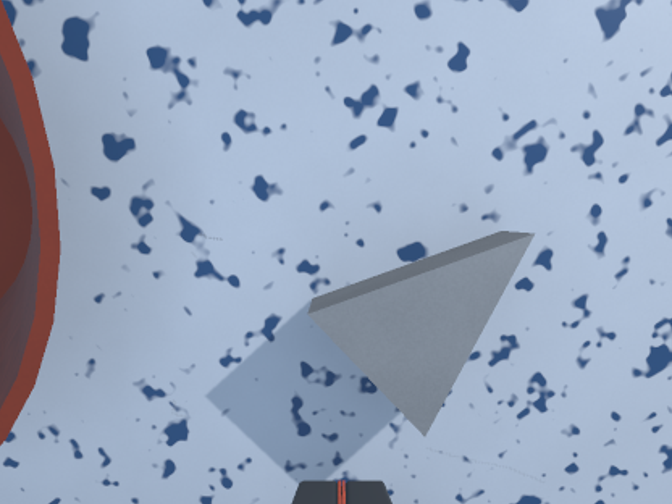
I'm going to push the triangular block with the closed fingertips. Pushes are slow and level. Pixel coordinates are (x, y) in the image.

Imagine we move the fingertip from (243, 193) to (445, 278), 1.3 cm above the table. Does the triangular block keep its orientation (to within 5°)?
No.
